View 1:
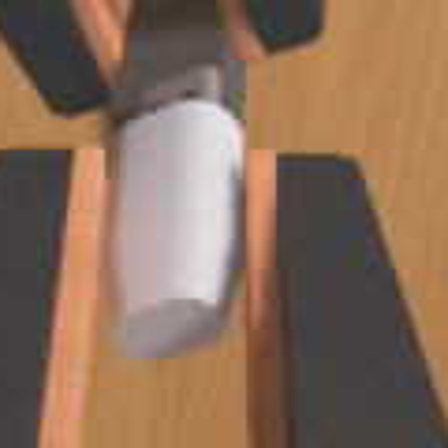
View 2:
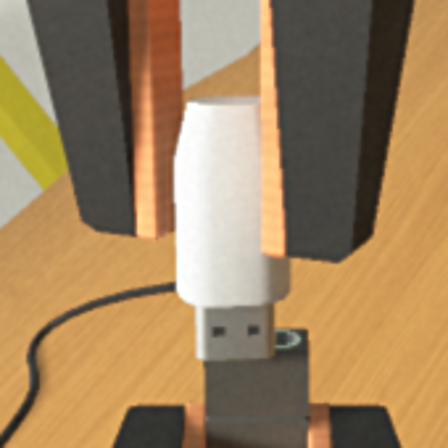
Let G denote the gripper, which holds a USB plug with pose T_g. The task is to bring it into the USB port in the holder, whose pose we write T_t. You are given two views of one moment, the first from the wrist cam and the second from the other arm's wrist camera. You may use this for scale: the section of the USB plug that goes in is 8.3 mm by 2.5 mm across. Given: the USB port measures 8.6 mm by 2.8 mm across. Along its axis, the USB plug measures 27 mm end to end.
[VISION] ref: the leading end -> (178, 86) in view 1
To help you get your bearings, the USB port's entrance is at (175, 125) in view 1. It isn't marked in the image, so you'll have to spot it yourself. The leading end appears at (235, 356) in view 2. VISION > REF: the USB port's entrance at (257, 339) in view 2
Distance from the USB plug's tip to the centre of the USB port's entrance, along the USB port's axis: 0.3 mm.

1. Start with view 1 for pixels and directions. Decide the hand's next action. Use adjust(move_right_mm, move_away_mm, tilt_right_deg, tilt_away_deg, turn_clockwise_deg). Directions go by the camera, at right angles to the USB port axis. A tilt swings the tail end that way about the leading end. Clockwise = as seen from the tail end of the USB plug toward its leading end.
adjust(0.2, 4.8, -3, -5, 5)

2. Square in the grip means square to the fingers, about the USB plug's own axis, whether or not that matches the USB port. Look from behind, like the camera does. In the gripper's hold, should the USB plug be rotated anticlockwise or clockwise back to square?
It should be rotated clockwise by 29 degrees.

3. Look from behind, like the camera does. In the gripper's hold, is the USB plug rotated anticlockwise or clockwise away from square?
It's rotated anticlockwise by 29 degrees.

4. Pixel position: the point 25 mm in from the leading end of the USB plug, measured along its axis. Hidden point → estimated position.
(170, 306)

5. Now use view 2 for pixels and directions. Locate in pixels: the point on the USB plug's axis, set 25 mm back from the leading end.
(232, 122)

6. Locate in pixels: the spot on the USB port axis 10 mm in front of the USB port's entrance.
(256, 255)

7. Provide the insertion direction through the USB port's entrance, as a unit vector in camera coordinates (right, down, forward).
[0.00, 0.94, 0.34]

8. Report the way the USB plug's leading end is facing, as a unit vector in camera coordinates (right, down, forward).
[0.00, 0.97, 0.24]

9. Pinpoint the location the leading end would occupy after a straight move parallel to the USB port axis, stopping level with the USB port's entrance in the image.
(235, 358)

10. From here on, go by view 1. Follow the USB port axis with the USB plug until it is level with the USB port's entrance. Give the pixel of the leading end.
(179, 84)
